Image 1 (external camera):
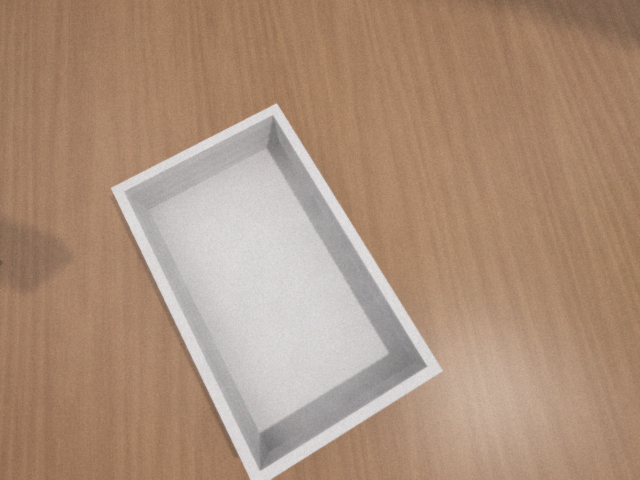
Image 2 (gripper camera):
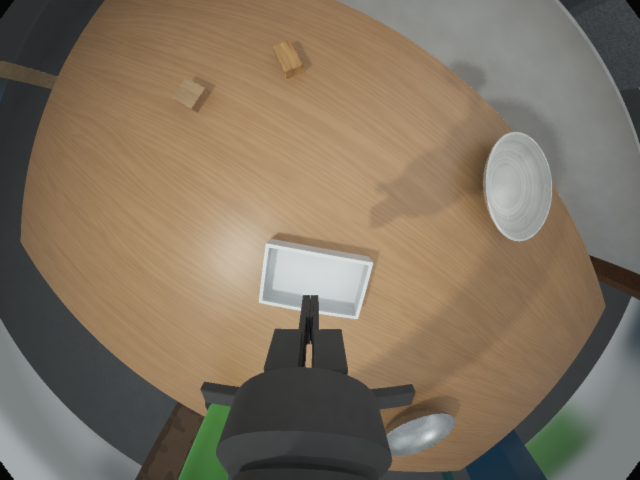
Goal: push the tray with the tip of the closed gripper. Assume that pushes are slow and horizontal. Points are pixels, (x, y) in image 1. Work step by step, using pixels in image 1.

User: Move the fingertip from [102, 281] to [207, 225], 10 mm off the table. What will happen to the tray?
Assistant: Center of mass: [272, 280]
Looking along the push, its line passes 36 mm left of the center of mass.
Pushing on the left turns it clockwise.
Answer: It slides, and turns clockwise by about 20° (seen from above).
